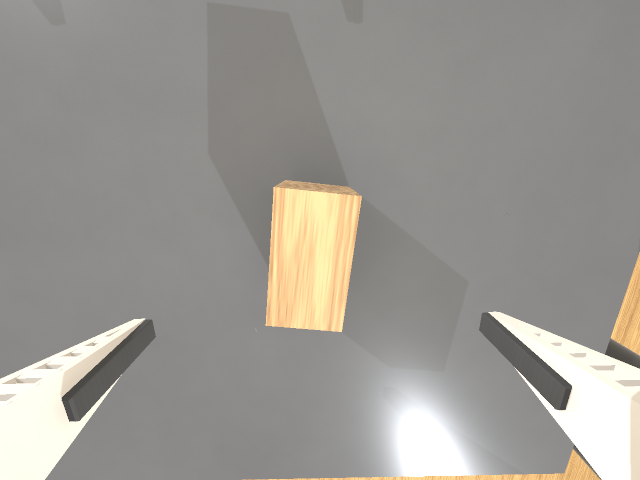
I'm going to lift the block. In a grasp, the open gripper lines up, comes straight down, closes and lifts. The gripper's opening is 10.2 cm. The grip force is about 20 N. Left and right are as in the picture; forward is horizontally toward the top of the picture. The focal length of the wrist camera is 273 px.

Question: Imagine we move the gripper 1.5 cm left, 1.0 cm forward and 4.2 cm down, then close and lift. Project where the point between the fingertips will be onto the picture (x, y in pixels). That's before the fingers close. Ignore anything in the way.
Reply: (285, 252)

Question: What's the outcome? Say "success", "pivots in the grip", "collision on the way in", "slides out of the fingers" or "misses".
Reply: success

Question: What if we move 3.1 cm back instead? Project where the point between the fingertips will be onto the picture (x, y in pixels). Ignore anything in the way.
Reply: (319, 401)

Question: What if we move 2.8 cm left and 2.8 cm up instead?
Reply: (188, 401)

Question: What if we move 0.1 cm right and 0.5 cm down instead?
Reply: (320, 315)

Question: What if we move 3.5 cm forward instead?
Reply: (319, 212)

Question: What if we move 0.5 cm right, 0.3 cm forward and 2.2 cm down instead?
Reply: (329, 286)

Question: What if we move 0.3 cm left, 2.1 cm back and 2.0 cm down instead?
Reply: (309, 340)
